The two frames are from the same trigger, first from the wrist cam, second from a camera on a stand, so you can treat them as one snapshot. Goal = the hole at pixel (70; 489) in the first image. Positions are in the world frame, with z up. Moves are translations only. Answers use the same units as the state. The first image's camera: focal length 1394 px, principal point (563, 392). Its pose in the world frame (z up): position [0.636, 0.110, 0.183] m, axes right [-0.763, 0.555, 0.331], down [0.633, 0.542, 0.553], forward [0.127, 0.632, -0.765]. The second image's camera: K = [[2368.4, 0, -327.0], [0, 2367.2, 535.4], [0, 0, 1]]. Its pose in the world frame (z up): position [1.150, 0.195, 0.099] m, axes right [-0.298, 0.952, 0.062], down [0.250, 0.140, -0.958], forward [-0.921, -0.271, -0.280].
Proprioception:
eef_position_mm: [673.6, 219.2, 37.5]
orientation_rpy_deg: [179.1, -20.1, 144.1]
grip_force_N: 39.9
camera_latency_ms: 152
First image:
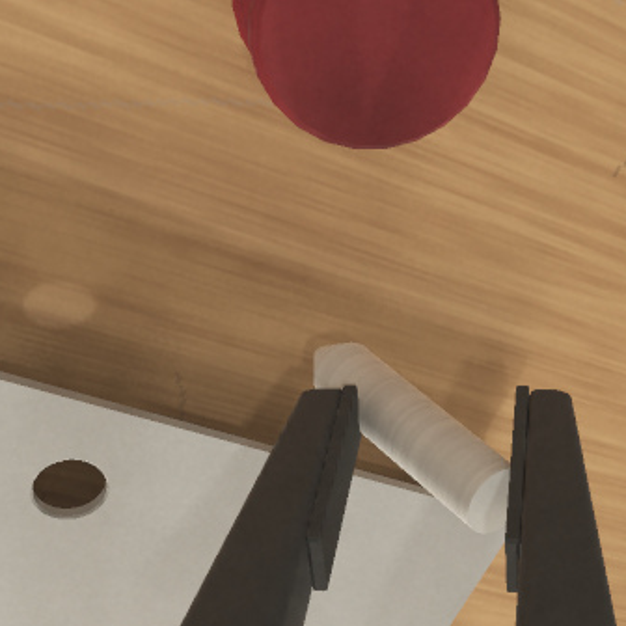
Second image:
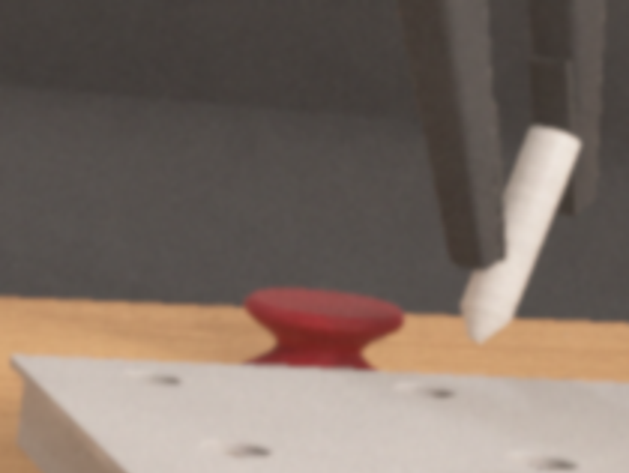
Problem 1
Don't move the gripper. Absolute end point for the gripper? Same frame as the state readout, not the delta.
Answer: [673.6, 219.2, 37.5]

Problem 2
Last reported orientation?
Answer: [179.1, -20.1, 144.1]

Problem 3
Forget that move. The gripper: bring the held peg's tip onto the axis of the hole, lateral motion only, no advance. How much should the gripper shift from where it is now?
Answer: [40.1, -8.5, 0.0]
